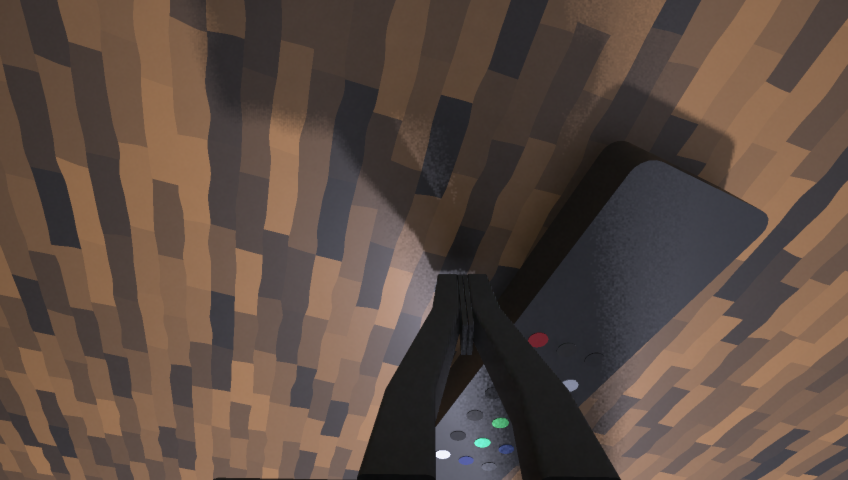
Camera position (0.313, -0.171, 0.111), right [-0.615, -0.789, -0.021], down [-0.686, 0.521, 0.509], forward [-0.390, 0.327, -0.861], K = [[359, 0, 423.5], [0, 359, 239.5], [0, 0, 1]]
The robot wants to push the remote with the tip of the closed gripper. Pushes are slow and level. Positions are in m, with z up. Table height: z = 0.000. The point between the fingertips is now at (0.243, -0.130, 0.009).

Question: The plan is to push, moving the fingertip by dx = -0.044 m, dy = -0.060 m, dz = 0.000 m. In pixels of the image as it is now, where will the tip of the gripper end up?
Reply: (675, 285)

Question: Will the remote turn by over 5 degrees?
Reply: Yes.

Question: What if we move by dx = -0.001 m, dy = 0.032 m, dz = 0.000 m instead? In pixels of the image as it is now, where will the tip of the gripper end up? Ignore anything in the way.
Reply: (394, 329)
